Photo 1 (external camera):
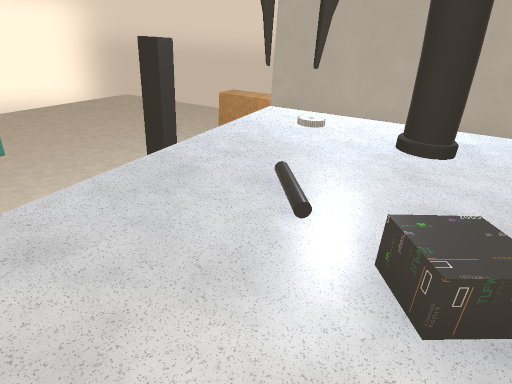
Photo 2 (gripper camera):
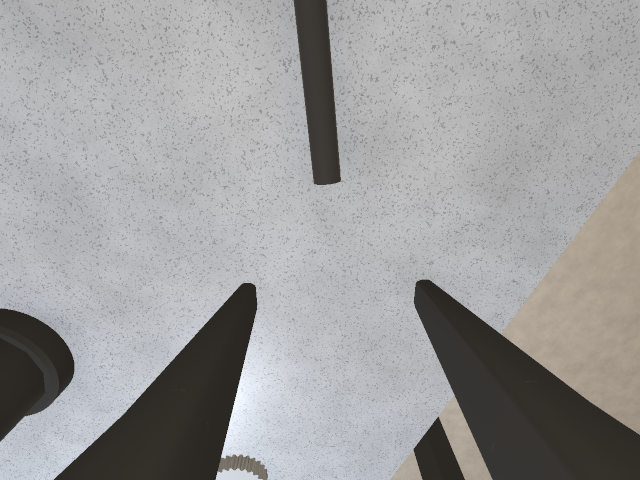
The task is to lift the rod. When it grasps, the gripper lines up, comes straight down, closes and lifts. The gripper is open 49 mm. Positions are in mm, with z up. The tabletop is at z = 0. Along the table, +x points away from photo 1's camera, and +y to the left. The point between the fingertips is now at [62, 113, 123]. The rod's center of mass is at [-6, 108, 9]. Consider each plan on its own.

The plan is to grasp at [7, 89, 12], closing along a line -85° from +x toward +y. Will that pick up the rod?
No

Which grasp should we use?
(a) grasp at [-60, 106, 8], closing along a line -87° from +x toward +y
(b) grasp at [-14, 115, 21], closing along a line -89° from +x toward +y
(a)

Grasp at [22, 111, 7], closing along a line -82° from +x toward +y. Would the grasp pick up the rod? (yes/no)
yes

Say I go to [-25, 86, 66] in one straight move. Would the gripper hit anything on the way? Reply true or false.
false

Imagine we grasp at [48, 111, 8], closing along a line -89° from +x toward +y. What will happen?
It's held firmly, and lifts cleanly.

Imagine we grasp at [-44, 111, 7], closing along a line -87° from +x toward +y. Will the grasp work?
Yes

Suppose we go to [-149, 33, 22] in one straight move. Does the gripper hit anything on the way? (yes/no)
yes

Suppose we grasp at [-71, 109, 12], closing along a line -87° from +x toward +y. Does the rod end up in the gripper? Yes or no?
No

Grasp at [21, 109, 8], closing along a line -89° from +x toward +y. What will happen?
It's held firmly, and lifts cleanly.

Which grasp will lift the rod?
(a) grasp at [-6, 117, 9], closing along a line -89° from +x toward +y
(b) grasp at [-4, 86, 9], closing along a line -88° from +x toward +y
(a)

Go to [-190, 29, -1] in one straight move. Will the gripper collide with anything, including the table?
Yes.
